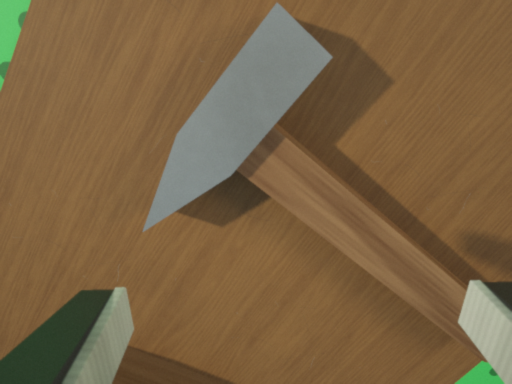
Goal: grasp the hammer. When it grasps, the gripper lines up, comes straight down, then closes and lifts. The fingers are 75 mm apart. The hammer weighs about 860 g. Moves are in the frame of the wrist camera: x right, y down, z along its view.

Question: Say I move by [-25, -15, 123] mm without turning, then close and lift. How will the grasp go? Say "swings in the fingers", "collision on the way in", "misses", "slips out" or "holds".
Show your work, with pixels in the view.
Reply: Open fingertips: [165, 210] and [292, 208]
Their height above the table: 7 mm
Way in: a finger hits the hammer at [153, 225].
Answer: collision on the way in

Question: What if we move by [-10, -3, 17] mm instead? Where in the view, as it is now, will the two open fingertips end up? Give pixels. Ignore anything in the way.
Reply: [117, 273] and [388, 268]

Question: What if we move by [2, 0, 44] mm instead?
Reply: [181, 265] and [391, 261]

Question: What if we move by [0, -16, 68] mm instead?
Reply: [190, 214] and [365, 211]

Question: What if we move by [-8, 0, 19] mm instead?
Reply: [127, 284] and [394, 279]

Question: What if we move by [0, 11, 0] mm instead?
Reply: [130, 354] and [462, 347]
